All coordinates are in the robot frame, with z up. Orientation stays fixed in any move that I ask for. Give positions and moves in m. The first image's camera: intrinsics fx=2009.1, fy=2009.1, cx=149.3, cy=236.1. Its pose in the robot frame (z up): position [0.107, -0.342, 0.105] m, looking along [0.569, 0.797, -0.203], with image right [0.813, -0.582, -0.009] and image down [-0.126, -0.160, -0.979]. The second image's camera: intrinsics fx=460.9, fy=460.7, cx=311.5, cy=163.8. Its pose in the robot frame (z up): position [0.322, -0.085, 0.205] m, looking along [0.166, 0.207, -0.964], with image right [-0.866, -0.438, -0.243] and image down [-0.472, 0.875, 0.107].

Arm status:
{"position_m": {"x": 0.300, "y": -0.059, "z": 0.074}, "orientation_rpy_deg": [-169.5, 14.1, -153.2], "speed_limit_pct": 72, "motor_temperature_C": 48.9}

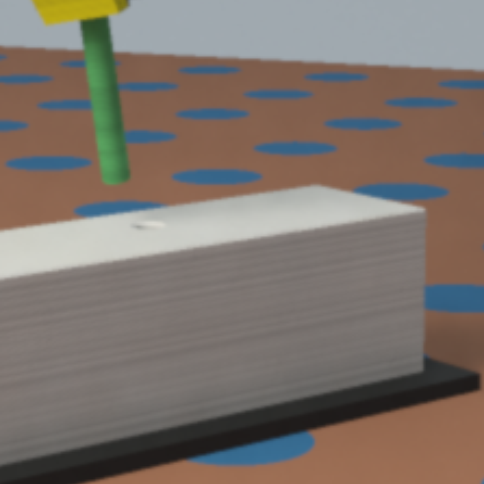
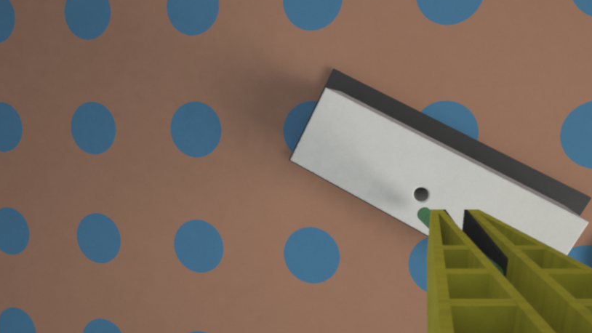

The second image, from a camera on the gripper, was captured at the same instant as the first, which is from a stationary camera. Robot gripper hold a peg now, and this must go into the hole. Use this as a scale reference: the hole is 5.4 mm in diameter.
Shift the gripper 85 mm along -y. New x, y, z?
{"x": 0.300, "y": -0.144, "z": 0.074}
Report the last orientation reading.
[-169.5, 14.1, -153.2]
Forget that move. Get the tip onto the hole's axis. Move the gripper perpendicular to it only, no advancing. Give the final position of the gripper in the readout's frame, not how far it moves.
{"x": 0.304, "y": -0.063, "z": 0.074}
